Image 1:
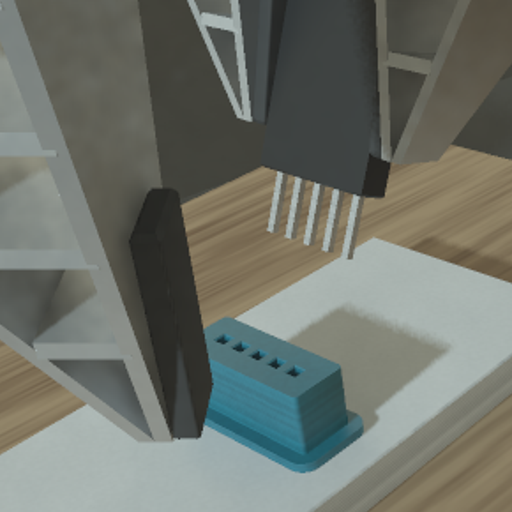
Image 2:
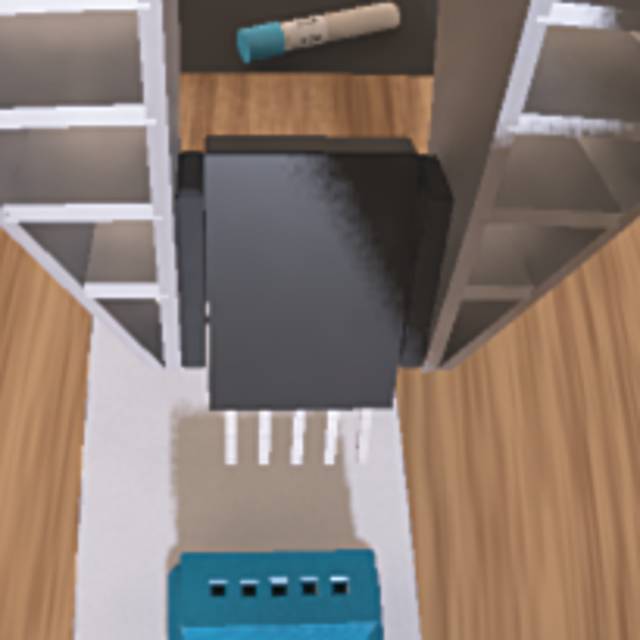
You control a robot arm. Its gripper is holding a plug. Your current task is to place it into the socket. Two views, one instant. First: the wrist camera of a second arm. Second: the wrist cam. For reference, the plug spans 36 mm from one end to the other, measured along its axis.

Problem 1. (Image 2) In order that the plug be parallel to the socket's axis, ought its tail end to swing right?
yes
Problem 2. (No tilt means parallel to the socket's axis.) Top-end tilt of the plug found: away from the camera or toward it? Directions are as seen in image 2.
The top end is tilted 24° away from the camera.
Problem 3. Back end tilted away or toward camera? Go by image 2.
away
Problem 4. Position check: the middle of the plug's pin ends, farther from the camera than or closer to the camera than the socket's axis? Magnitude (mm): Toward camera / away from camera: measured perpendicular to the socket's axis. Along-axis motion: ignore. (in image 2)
10.5 mm farther
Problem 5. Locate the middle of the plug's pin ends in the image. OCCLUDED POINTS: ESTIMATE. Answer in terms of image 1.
(308, 244)
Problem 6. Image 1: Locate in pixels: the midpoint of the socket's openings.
(258, 354)
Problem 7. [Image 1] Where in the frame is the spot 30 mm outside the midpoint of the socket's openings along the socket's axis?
(218, 140)
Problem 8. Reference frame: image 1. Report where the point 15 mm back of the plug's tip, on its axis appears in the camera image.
(329, 130)
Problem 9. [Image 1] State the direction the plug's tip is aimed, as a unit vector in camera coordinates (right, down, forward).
[-0.21, 0.93, 0.29]
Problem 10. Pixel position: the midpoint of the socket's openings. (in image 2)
(279, 588)
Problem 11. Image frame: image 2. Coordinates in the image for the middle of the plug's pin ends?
(296, 461)
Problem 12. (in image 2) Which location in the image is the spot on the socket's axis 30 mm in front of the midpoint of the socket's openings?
(300, 487)
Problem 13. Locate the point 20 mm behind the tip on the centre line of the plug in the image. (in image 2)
(305, 299)
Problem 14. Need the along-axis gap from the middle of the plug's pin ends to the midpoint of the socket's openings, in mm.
12.4
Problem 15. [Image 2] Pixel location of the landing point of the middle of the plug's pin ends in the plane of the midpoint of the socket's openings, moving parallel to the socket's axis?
(288, 503)
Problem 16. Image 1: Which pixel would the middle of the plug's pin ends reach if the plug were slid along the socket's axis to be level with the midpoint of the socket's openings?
(319, 324)
